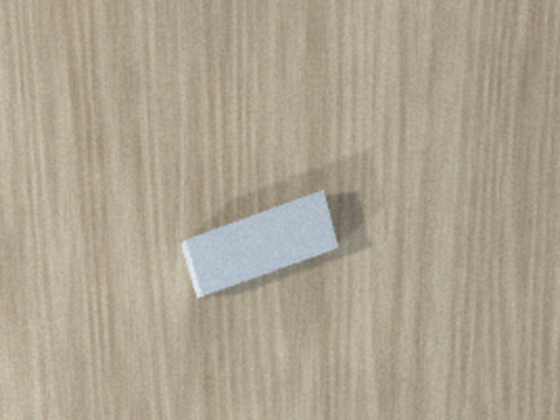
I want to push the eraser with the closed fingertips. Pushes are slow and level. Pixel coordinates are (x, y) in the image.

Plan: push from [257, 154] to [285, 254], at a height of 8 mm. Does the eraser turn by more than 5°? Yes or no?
Yes
